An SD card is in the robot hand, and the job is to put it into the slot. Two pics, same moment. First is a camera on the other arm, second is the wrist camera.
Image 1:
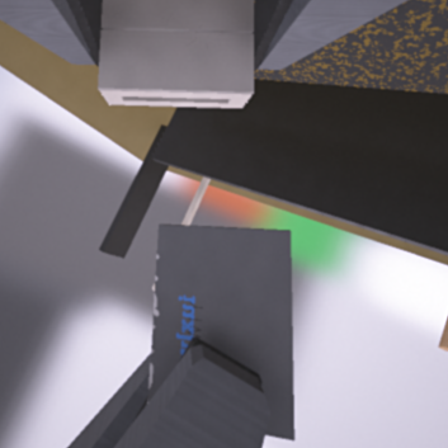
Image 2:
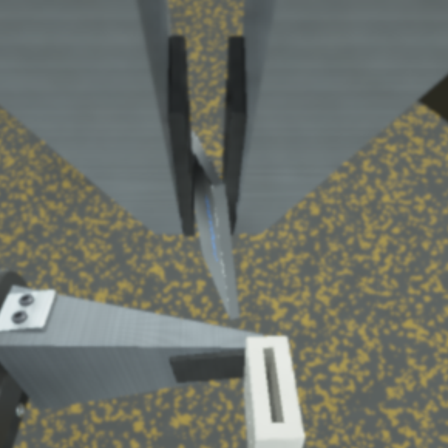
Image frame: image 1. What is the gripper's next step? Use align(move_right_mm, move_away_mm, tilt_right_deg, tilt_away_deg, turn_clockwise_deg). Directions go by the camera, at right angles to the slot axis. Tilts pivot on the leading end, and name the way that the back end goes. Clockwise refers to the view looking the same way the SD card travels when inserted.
align(-10.1, 13.2, 1, 5, 15)
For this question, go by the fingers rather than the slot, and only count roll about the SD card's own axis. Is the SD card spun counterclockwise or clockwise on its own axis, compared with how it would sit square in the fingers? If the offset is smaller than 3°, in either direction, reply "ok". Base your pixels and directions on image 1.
Counterclockwise
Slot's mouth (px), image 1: (175, 99)
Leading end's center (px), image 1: (222, 226)
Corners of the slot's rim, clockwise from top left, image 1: (120, 96), (230, 99), (228, 103), (122, 100)
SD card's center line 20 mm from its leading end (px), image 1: (219, 344)
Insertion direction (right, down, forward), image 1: [0.03, -0.99, 0.11]
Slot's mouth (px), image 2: (272, 382)
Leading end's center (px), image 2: (219, 284)
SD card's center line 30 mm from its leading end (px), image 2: (201, 163)
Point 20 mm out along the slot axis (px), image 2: (279, 333)
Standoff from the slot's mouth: 28 mm
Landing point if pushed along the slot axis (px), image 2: (221, 357)
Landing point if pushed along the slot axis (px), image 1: (223, 80)
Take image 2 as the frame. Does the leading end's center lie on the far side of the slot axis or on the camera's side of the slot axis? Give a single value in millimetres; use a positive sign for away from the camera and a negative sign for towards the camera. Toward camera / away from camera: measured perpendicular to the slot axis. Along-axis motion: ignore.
8
